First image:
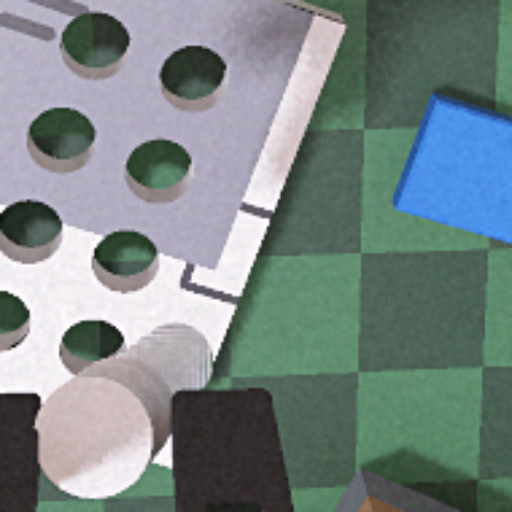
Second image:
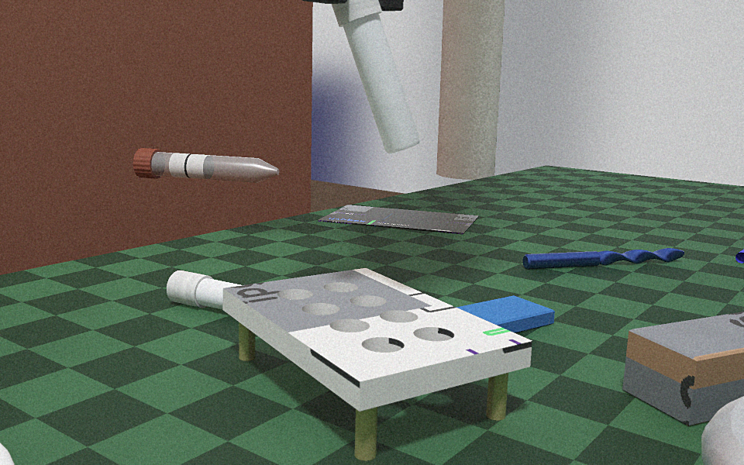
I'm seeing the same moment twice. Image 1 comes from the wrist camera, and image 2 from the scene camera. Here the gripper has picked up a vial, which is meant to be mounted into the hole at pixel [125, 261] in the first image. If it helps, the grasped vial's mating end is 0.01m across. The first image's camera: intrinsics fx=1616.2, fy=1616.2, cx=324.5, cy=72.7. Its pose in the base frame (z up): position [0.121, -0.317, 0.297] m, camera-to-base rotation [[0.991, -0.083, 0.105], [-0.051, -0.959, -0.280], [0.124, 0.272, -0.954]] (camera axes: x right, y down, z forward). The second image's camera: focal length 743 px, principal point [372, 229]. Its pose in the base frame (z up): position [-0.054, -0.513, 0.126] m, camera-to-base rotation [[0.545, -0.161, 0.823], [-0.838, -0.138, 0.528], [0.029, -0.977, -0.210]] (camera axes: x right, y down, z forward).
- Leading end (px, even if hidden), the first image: [176, 360]
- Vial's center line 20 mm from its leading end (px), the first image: [147, 386]
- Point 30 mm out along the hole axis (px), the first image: [127, 344]
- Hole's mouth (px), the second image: [398, 316]
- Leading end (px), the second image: [403, 148]
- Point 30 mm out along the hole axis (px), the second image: [402, 209]
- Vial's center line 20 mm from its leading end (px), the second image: [379, 77]
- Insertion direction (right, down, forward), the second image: [-0.03, 0.98, 0.21]
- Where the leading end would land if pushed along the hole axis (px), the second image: [397, 307]
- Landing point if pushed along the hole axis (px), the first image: [165, 231]

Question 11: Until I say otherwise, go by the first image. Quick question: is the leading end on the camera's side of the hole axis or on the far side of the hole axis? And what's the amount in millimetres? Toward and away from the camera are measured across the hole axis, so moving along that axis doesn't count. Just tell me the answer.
4.6 mm to the camera's side

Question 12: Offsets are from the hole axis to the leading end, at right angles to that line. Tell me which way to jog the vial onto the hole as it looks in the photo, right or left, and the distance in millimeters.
Left, 6.5 millimeters

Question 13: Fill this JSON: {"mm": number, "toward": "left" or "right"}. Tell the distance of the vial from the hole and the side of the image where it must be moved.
{"mm": 6.5, "toward": "left"}

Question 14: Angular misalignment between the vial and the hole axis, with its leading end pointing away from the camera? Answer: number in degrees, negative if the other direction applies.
+18

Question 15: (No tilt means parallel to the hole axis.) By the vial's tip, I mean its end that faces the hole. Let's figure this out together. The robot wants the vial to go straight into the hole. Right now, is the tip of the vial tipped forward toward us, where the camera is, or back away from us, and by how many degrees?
Back away from us, 18 degrees.

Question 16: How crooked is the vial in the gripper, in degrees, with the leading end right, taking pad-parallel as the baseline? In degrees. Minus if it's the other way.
+12

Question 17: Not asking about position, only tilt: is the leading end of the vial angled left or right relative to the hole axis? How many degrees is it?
11° right

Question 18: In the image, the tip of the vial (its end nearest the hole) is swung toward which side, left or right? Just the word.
right
